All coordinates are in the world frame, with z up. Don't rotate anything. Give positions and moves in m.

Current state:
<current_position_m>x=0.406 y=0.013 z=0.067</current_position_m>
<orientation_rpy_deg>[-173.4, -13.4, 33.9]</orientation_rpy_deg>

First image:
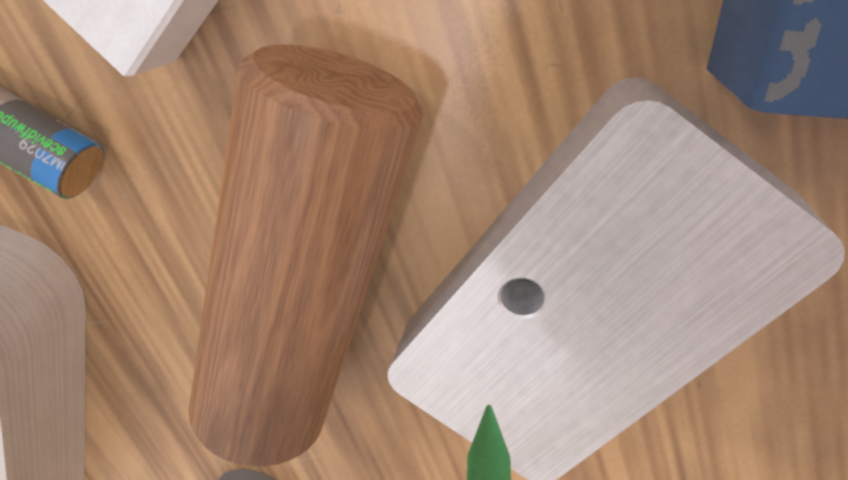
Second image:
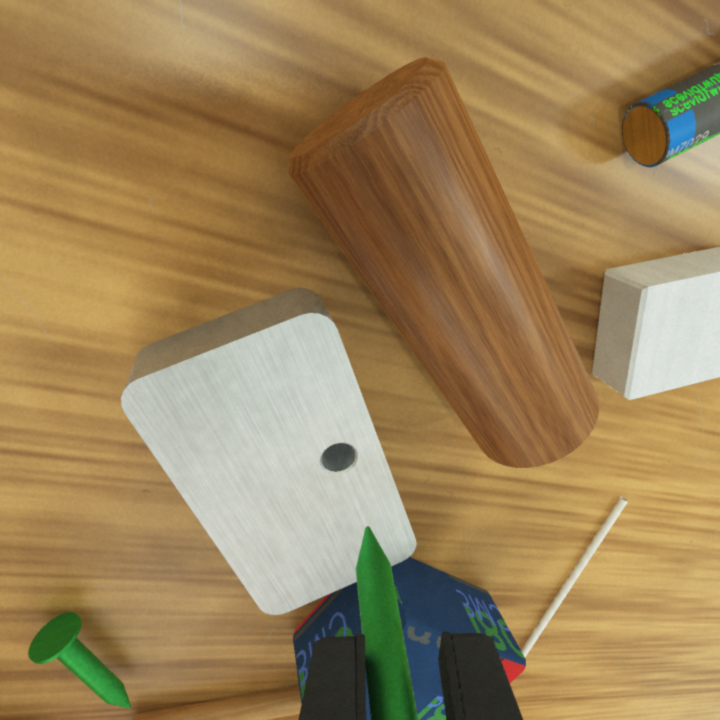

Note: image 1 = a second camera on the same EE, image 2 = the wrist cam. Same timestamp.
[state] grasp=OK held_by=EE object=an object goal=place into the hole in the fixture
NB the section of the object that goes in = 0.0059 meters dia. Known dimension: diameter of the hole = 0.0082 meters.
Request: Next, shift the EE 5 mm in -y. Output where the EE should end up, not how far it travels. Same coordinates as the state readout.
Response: x=0.406 y=0.008 z=0.067
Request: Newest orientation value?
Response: [-173.4, -13.4, 33.9]
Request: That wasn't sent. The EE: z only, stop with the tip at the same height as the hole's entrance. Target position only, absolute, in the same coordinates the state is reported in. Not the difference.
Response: x=0.406 y=0.013 z=0.041
